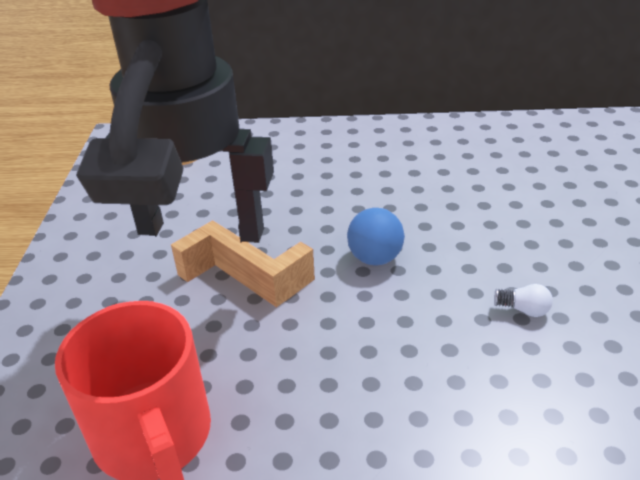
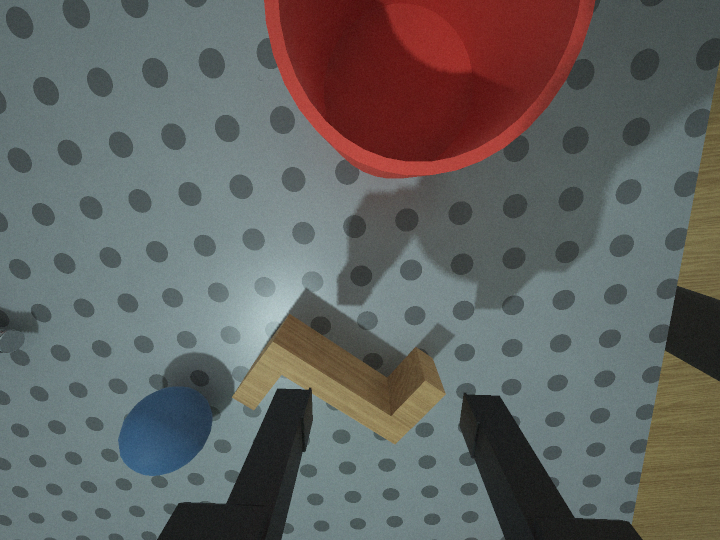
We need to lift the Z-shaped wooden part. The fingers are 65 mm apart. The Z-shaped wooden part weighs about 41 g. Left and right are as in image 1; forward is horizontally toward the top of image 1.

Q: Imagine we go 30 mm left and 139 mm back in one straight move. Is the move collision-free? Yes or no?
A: No
